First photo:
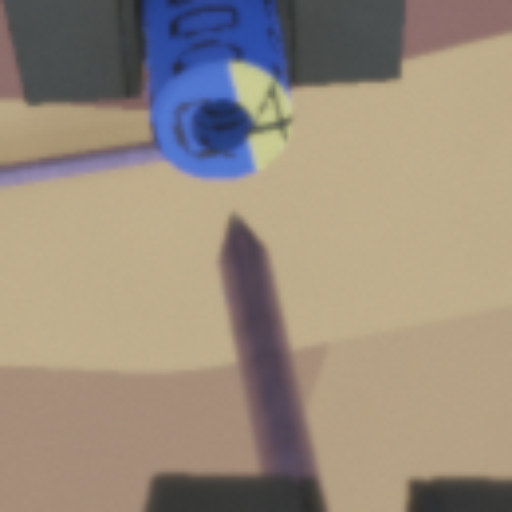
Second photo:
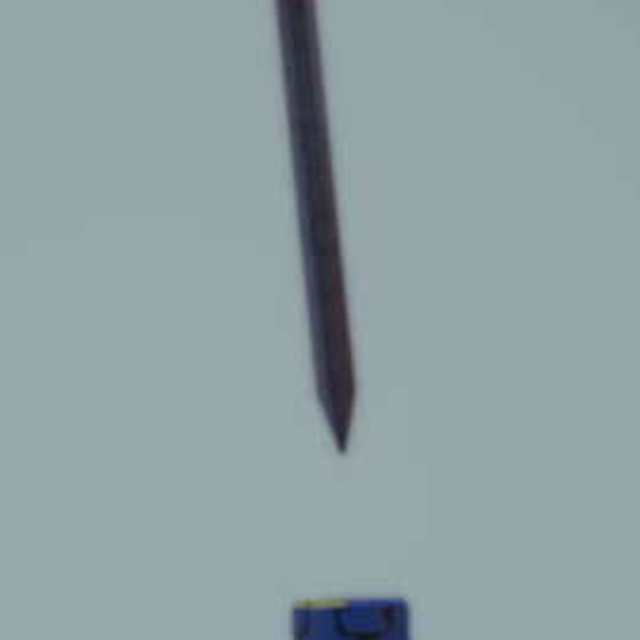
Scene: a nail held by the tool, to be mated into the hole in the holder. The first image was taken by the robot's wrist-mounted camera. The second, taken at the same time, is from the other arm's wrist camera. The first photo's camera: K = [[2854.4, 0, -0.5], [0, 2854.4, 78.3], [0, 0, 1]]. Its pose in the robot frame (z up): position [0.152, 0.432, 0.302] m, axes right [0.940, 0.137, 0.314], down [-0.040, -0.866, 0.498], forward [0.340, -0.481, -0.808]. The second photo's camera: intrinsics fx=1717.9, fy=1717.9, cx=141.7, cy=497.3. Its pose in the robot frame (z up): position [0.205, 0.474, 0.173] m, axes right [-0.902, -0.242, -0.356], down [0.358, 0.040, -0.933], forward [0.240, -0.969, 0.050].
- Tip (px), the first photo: (234, 214)
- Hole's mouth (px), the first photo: (221, 125)
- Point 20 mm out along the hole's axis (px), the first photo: (241, 326)
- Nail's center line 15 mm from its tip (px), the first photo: (268, 377)
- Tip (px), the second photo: (342, 454)
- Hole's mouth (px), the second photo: (349, 599)
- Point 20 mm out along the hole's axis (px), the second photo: (339, 330)
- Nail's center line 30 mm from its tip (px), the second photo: (300, 53)
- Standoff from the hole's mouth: 10.7 mm
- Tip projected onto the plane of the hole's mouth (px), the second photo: (348, 599)
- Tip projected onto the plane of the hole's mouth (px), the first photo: (223, 112)
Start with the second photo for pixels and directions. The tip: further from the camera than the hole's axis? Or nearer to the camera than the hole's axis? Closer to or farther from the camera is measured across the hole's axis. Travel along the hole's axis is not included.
Nearer
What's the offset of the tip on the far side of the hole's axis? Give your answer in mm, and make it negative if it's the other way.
-1.0
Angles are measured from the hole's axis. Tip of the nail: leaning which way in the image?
Right
